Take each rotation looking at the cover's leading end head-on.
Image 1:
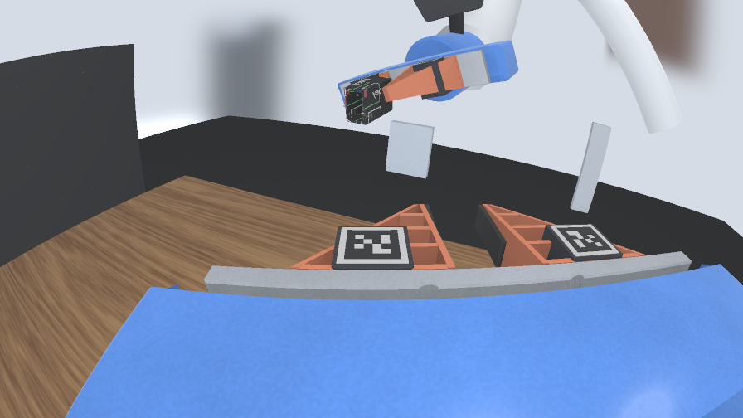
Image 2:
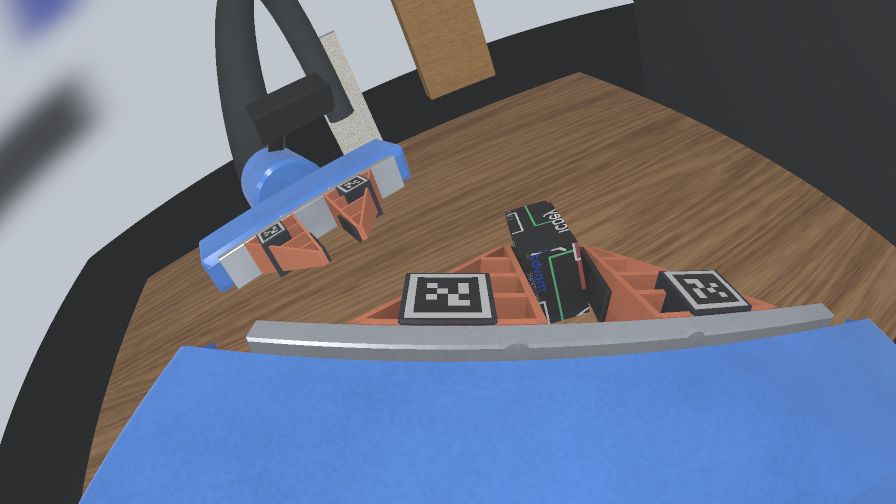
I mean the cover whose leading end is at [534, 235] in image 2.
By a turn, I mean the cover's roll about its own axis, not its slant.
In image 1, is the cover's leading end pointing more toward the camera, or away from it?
Toward
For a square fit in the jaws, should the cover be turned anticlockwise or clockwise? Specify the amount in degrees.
18° anticlockwise
